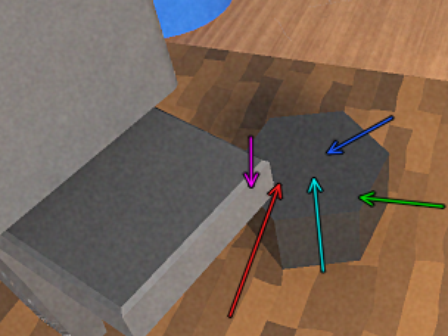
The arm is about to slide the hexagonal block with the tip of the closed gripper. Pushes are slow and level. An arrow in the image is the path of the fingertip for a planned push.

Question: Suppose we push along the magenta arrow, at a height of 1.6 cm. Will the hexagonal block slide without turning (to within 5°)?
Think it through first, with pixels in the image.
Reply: The push goes from (250, 137) to (251, 185).
In the image, it goes mostly down.
The center of mass is at (313, 187).
The push's line passes left of the center of mass.
Pushing down, left of the center of mass, turns it counterclockwise.
Answer: No
